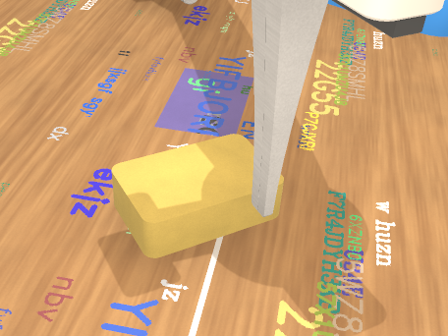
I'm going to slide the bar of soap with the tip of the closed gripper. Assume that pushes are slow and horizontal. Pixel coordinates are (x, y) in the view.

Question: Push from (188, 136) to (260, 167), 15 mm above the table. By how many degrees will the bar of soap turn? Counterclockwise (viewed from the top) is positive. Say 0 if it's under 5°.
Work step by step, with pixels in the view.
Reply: In the view, it goes mostly right.
The center of mass is at (197, 191). Projected to the push's height, it's at (197, 186).
The push's line passes above the center of mass.
Pushing right, above the center of mass, turns it clockwise.
Answer: -32
